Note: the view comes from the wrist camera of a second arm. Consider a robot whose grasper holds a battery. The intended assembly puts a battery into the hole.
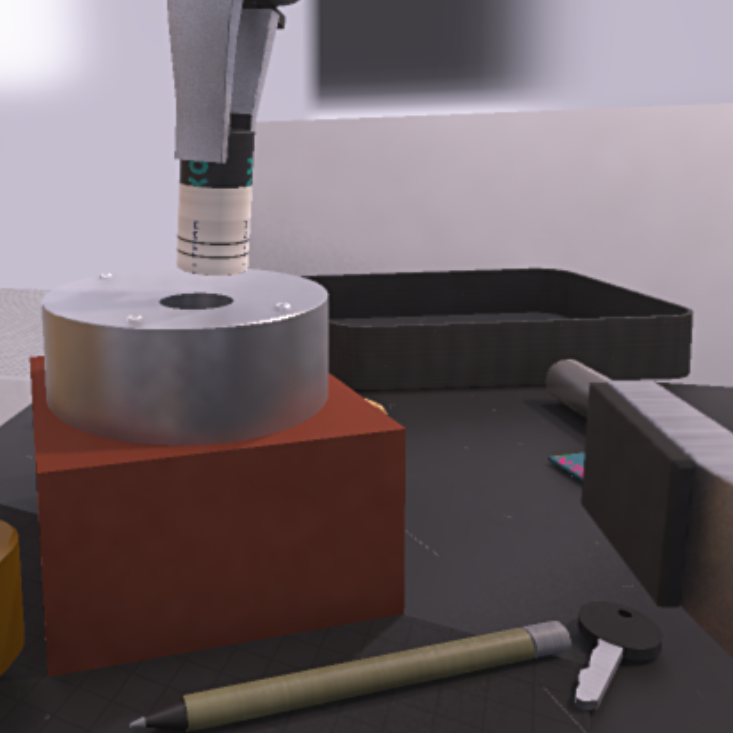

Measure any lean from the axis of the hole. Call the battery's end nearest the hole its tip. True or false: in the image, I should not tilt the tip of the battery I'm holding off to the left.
True
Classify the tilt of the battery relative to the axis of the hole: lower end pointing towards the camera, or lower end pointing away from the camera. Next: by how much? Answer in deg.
away, 4°
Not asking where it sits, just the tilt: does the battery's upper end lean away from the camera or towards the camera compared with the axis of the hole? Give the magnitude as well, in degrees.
towards, 4°
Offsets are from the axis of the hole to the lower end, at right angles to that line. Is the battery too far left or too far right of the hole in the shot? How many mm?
Right, 5.9 mm
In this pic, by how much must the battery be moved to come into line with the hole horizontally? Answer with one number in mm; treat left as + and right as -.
+5.9 mm
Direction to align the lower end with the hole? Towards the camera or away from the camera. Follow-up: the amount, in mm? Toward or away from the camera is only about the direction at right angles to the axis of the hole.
Hard to tell from this view: somewhere between 15.0 mm towards and 2.0 mm towards. I'd look again from closer, or from another side.
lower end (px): [211, 267]
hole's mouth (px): [196, 300]
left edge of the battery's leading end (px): [176, 266]
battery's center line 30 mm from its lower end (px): [215, 185]
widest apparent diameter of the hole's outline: 74 px
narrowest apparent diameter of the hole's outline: 16 px
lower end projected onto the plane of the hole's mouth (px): [212, 296]
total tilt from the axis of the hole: 6°
